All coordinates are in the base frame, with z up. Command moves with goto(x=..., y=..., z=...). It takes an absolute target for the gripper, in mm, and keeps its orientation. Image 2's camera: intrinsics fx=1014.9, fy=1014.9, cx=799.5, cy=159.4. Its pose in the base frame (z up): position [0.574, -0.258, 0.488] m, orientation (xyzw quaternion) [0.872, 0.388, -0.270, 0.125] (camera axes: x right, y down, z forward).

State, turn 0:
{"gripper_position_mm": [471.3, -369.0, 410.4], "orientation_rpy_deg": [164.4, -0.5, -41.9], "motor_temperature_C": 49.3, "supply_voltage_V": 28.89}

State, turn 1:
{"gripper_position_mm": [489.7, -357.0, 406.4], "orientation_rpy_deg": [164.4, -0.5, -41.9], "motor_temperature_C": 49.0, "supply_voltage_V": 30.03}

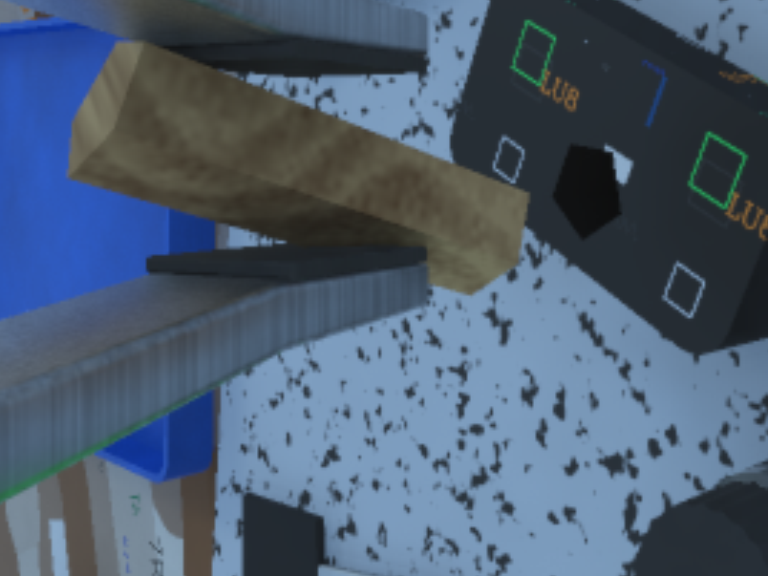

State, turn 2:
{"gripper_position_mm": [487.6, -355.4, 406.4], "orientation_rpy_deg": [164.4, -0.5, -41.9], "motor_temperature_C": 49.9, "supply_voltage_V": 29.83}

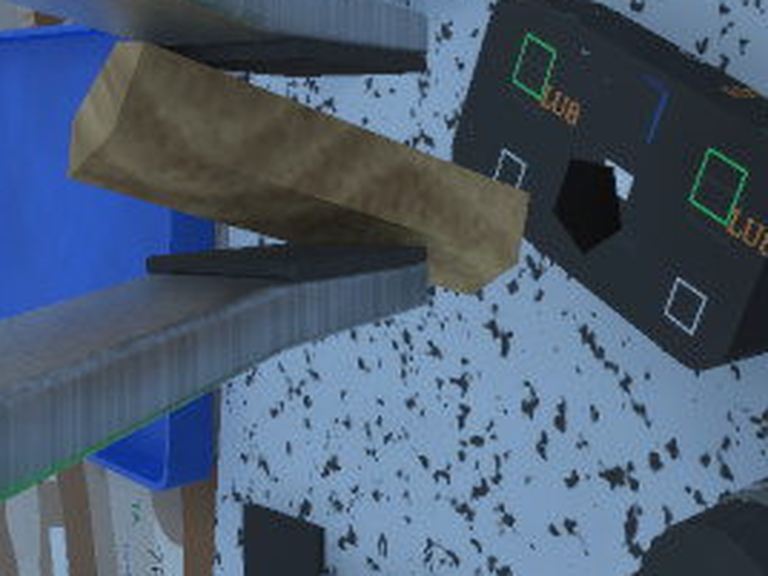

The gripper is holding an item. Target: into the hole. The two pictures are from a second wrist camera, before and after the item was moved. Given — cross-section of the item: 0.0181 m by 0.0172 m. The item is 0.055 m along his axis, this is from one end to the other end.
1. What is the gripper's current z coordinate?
406.4 mm
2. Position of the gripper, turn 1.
[489.7, -357.0, 406.4]
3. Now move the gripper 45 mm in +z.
goto(x=487.6, y=-355.4, z=451.4)
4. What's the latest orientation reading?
[164.4, -0.5, -41.9]
